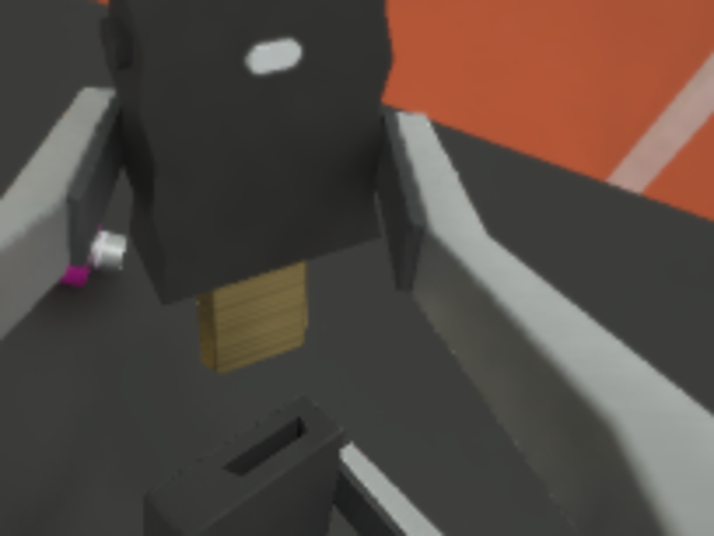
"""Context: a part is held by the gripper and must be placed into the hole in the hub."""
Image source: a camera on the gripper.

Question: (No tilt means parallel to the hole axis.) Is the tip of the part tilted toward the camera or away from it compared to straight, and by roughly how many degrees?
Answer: Away from the camera, 5°
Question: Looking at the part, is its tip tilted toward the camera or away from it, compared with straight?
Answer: away
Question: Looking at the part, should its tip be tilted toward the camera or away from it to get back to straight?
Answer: toward
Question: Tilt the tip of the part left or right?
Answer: Left
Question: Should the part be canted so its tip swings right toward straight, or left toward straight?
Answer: Left
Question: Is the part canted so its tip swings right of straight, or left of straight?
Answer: Right
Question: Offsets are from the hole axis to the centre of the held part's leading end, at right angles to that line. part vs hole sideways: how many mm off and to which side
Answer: 3 mm, left
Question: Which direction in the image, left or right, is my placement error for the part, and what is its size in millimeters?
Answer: Left, 3 mm
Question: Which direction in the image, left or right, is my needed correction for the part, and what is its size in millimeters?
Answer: Right, 3 mm
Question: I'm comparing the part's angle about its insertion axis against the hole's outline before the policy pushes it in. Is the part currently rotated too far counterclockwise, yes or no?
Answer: No.
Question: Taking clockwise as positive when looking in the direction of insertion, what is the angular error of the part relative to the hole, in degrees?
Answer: 18°
